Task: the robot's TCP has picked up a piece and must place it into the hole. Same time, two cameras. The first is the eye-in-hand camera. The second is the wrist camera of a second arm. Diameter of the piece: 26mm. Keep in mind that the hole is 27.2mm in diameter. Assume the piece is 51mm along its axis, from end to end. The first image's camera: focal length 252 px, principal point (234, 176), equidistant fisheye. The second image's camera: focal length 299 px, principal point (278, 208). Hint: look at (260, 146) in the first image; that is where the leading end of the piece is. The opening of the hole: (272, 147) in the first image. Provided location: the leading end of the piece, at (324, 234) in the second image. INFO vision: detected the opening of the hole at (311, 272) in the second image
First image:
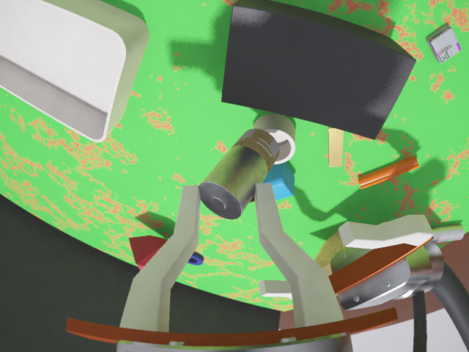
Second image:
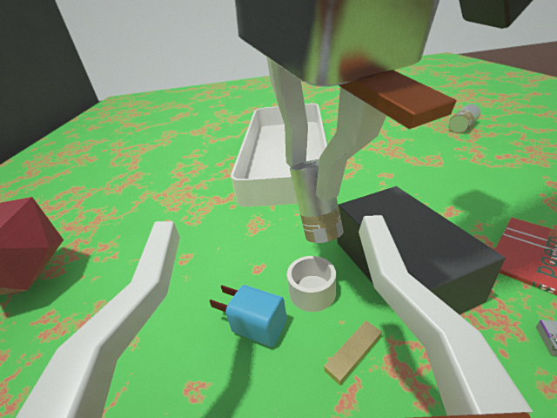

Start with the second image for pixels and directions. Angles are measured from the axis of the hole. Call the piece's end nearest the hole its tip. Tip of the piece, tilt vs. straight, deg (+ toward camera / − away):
17°

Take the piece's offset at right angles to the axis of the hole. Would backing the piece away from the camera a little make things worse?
Yes

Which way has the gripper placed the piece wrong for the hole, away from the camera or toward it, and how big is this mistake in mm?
Away from the camera, 16 mm.

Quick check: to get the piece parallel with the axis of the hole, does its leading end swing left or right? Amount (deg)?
9° left

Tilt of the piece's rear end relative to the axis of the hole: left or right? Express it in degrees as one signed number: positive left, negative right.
+9
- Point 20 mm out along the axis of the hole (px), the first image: (270, 167)
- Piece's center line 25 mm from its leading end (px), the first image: (241, 171)
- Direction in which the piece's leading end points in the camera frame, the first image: [0.48, -0.63, 0.61]
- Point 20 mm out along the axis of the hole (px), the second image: (309, 250)
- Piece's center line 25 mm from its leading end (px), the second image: (317, 200)
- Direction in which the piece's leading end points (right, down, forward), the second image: [0.24, 0.93, 0.28]
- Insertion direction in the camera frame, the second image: [0.11, 0.82, 0.56]
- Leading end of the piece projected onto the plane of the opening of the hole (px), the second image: (324, 255)
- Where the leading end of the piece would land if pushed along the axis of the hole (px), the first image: (263, 127)

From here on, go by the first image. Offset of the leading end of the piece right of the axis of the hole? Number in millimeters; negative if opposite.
-8
